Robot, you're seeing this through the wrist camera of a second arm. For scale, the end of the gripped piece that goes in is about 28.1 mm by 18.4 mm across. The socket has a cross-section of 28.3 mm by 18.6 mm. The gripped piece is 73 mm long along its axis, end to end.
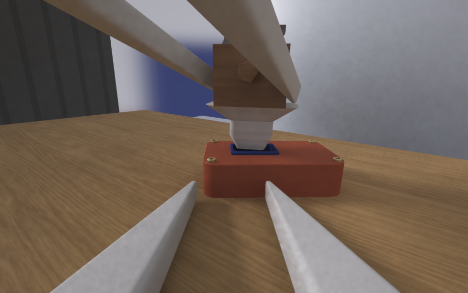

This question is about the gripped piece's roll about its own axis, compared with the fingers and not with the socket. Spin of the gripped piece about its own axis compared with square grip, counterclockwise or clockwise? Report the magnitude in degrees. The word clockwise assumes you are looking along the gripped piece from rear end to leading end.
Counterclockwise, 31 deg
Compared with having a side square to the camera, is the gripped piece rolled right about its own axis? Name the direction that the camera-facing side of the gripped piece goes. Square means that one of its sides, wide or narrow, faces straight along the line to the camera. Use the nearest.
No
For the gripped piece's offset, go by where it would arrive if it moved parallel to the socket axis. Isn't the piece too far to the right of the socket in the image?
No
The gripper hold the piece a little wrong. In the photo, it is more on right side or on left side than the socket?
Left side
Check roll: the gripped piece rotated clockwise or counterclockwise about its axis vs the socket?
Clockwise
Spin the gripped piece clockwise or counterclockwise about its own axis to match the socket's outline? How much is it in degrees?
Counterclockwise, 13 deg
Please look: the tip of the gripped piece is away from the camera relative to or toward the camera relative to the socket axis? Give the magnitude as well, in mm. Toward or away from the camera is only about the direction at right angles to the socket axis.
Can't tell exactly from this view: somewhere between 9 mm toward and 2 mm away. I'd look again from closer, or from another side.
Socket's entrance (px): (253, 147)
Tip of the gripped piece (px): (251, 146)
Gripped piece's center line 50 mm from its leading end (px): (253, 70)
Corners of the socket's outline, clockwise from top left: (232, 143), (271, 143), (276, 151), (233, 151)
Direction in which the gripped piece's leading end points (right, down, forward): [-0.01, 0.96, 0.29]
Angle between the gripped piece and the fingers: 63 deg
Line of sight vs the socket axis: 74 deg
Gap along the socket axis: 0 mm
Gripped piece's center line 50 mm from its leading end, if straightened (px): (253, 70)
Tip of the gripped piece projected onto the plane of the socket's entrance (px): (250, 147)
